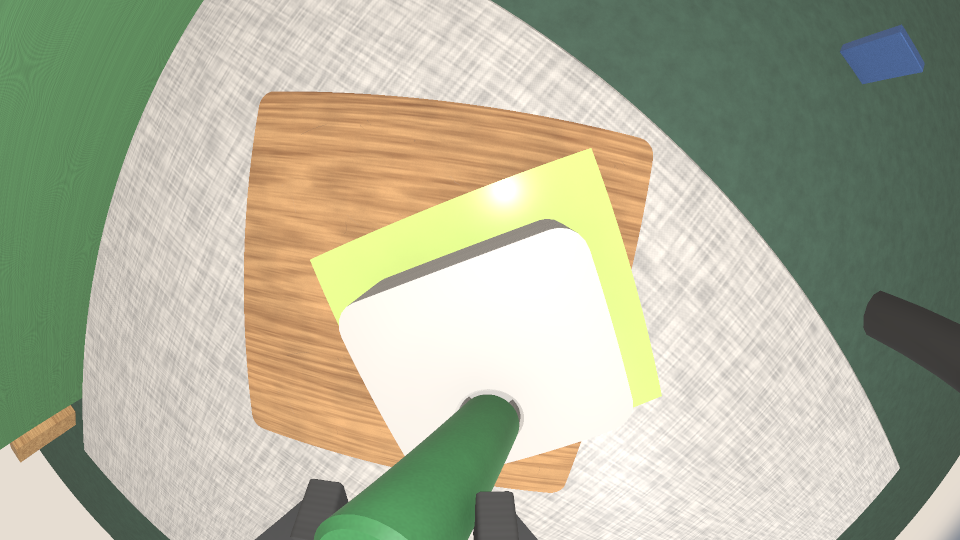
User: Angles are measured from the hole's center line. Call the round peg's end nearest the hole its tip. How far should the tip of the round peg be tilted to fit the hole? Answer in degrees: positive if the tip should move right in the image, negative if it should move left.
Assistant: -11°

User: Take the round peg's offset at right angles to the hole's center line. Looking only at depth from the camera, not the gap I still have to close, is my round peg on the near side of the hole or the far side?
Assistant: It's on the near side.

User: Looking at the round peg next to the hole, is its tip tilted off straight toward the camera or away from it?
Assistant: Its tip is tilted off away from the camera.
